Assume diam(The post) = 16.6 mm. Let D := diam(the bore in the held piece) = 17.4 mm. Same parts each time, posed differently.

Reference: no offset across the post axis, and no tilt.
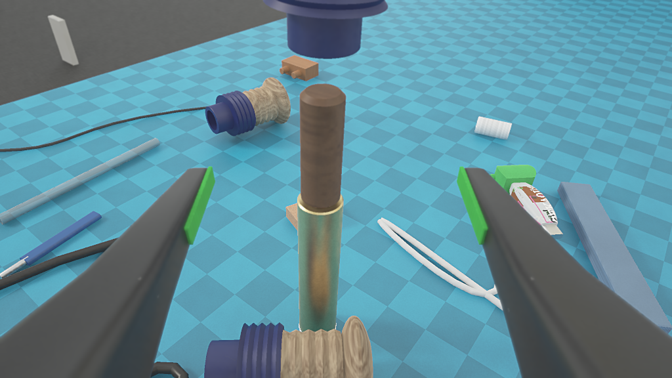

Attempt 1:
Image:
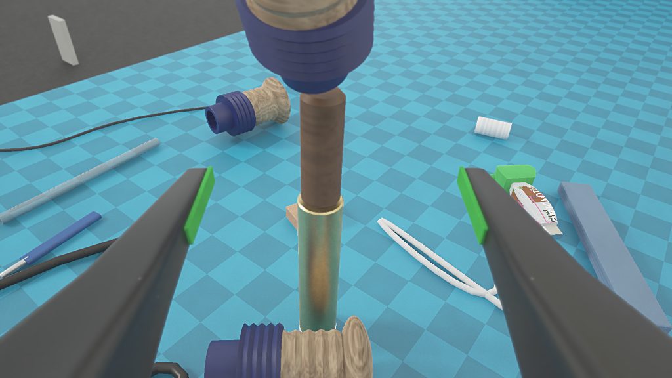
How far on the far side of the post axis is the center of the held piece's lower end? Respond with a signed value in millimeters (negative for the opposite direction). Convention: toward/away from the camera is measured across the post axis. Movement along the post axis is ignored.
-1.4

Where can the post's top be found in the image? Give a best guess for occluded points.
(323, 91)

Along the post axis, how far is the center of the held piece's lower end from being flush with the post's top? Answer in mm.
9.7 mm

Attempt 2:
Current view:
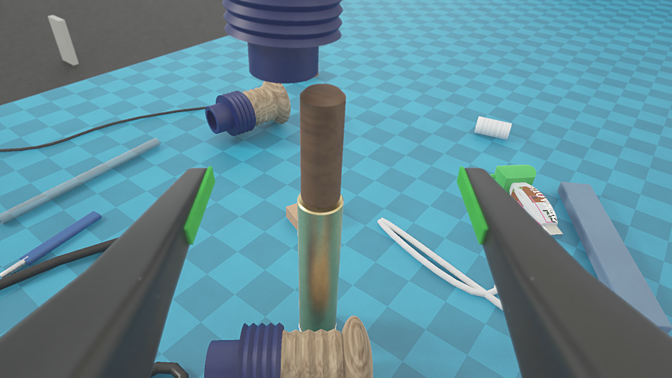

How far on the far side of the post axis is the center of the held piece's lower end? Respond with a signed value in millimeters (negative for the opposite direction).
4.9

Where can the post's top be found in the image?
(323, 91)

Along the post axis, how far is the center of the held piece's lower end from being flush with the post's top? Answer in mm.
5.2 mm

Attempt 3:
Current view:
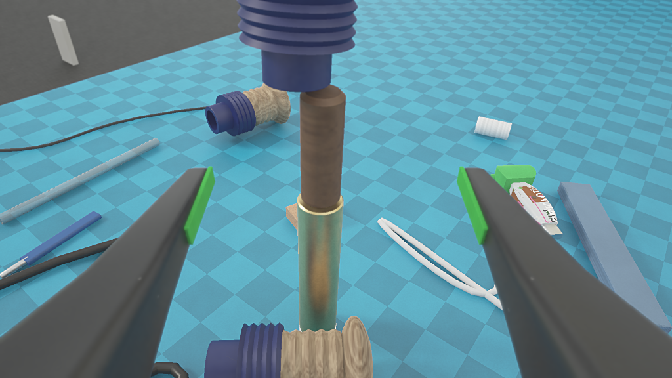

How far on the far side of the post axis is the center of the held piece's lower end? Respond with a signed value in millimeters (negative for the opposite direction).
2.2

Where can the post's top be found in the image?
(323, 91)

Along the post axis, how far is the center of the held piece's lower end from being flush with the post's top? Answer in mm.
2.7 mm

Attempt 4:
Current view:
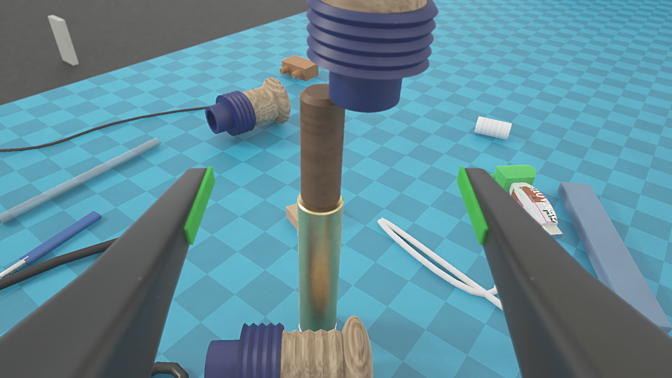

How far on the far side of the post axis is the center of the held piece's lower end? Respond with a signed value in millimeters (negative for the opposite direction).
-6.7

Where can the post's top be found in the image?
(323, 91)

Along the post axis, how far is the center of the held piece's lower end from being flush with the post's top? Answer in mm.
1.8 mm

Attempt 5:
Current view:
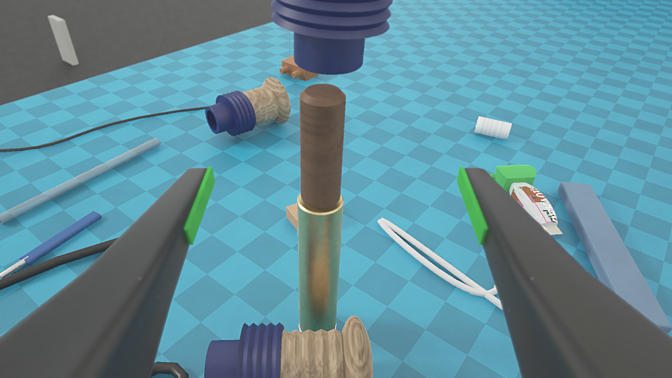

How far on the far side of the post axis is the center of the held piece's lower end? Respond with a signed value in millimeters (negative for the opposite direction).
4.9

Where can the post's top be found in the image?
(323, 91)

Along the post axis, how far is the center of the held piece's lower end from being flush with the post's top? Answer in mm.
9.0 mm
